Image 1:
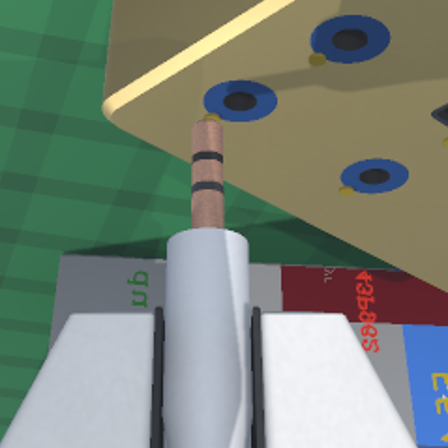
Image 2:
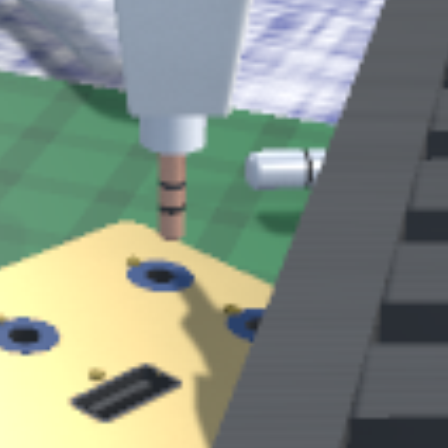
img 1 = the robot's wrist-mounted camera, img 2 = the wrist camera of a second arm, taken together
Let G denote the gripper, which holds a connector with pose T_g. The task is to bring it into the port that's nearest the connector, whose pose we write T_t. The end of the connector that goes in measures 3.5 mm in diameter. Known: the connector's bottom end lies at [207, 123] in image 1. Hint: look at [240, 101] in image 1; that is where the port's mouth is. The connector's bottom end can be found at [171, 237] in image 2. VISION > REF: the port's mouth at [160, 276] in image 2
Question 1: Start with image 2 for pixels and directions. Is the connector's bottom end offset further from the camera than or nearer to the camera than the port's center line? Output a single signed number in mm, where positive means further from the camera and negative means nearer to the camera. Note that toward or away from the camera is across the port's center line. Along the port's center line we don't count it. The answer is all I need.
3.9
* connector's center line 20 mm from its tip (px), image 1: [207, 304]
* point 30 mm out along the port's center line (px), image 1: [243, 370]
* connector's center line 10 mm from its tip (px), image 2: [172, 168]
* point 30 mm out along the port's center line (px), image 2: [175, 63]
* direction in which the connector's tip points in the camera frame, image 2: [0.01, 0.94, 0.33]
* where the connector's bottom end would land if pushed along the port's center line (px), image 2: [169, 263]
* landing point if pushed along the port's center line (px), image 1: [208, 95]
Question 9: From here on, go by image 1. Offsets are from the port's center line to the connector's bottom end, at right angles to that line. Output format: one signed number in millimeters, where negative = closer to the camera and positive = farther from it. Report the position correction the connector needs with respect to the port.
1.3
